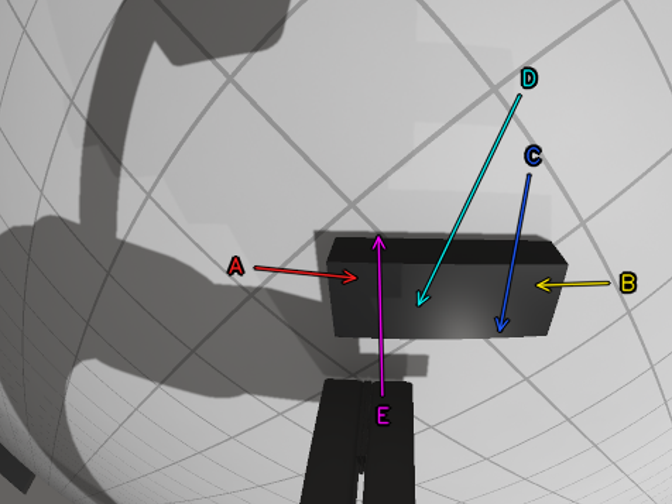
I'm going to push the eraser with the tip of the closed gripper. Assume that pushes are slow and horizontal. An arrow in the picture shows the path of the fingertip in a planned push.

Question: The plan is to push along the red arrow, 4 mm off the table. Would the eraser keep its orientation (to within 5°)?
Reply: Yes.
